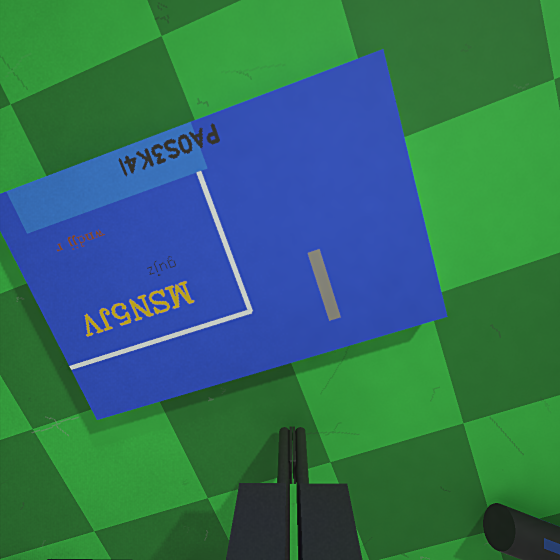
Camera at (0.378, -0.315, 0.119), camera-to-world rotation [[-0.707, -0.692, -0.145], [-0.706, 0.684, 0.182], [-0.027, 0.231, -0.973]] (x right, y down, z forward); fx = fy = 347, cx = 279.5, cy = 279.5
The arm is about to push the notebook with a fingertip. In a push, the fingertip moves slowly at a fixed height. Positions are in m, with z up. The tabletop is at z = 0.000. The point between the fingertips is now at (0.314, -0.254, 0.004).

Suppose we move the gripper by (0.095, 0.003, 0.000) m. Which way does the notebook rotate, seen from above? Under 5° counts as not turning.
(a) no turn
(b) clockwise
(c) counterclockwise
b

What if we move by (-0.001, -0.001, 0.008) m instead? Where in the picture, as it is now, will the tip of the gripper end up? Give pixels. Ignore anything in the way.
(298, 450)

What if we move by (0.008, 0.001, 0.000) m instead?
(274, 425)
